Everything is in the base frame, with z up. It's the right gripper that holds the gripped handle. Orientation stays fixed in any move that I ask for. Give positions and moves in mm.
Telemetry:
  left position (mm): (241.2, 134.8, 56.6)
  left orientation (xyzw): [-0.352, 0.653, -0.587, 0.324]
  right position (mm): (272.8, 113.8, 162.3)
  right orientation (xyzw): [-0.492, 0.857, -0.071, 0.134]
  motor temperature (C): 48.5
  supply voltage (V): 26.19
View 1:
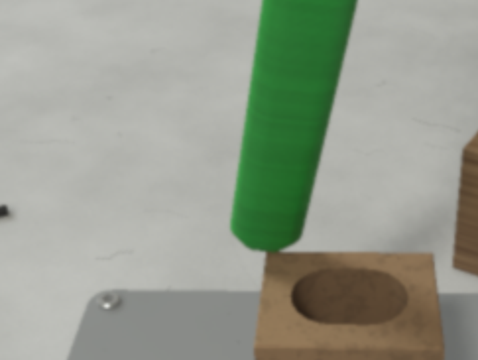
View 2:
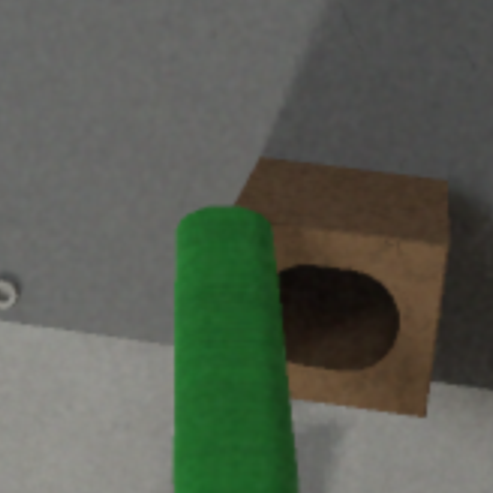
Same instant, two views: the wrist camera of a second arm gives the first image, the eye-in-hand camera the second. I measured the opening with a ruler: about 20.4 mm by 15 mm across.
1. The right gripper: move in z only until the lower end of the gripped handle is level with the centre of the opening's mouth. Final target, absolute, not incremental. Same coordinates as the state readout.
(272.8, 113.8, 160.2)

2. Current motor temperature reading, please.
48.5 C

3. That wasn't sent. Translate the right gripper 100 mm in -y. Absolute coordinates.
(272.8, 13.8, 162.3)
